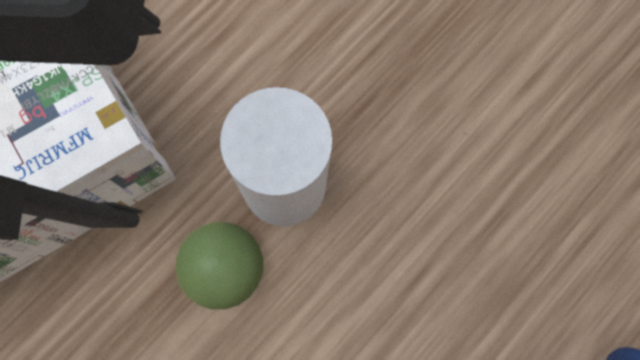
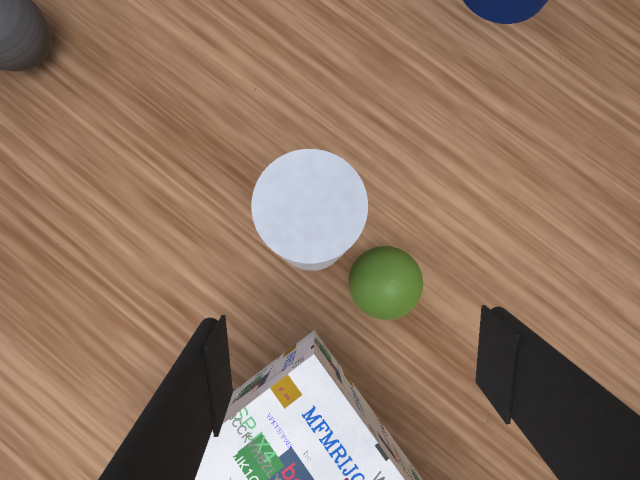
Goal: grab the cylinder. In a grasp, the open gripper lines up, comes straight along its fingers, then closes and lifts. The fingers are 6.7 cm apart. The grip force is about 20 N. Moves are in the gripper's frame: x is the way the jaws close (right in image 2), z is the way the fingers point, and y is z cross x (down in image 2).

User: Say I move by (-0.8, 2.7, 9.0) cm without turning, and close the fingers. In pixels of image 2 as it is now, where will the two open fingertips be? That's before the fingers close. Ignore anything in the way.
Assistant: (256, 307) and (382, 302)

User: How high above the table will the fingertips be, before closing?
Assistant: 6.7 cm

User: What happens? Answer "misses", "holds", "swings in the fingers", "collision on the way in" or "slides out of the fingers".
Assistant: misses
